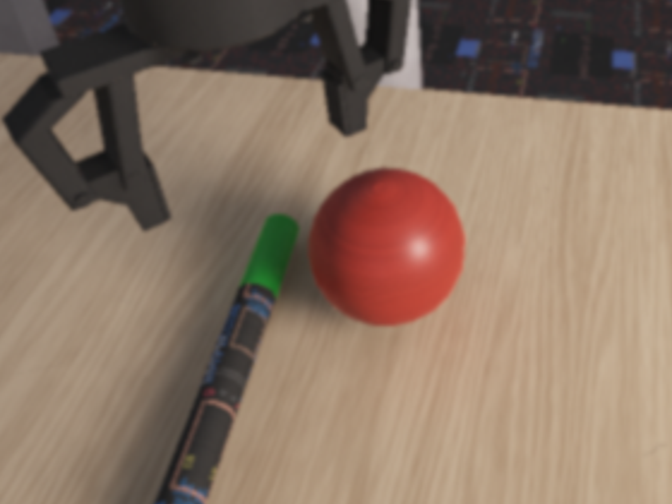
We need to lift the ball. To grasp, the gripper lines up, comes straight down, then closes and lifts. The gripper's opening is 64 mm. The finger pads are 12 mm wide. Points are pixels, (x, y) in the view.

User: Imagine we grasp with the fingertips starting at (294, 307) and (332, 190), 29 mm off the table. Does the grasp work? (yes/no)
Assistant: no
